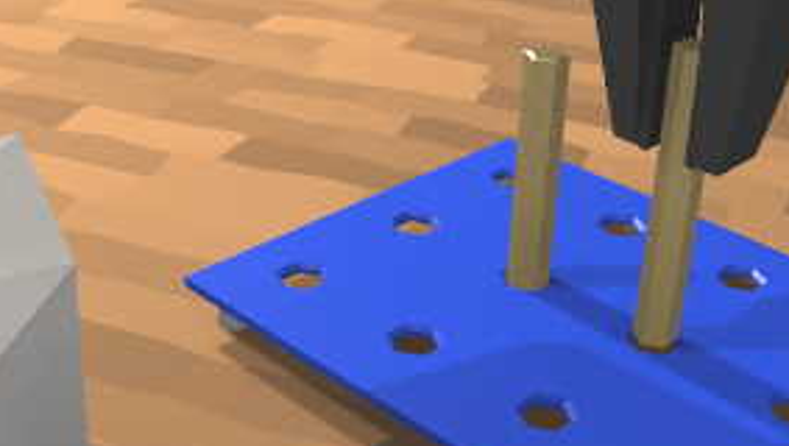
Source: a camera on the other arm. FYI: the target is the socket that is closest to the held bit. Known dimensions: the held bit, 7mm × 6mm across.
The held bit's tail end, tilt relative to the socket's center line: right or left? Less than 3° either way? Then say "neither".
neither
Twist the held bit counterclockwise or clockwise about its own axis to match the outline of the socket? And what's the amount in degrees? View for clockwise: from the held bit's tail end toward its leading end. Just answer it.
0°
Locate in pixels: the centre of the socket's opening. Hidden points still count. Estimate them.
[654, 338]
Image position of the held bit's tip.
[654, 337]
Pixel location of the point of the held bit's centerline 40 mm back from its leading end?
[691, 95]
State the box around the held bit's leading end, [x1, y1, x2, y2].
[636, 327, 672, 348]
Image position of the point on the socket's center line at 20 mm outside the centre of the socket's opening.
[672, 223]
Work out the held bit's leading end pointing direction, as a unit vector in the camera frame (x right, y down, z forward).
[-0.05, 0.88, 0.47]
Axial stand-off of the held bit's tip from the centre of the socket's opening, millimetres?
0.2 mm
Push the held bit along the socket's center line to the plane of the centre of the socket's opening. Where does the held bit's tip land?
[654, 338]
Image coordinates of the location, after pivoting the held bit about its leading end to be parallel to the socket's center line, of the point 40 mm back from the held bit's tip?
[690, 95]
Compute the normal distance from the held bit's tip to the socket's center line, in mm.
0.0 mm
